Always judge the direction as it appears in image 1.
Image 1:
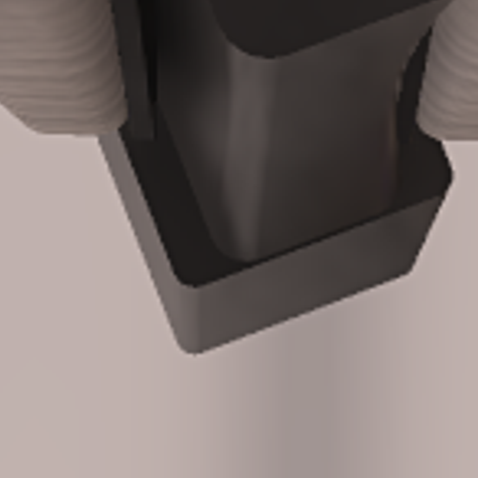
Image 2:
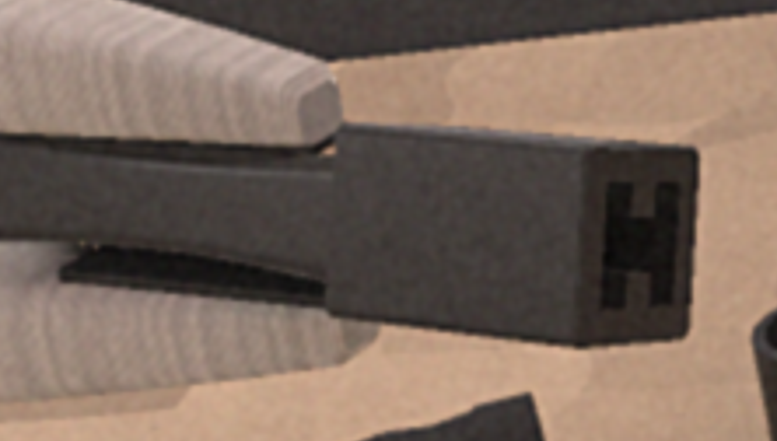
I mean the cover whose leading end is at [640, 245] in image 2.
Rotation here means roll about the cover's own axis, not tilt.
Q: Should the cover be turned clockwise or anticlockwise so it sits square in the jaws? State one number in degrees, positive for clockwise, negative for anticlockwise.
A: 22

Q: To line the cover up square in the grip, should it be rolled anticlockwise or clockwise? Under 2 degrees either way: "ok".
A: clockwise

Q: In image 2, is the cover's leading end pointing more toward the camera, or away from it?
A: toward

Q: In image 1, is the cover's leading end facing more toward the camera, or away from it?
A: away
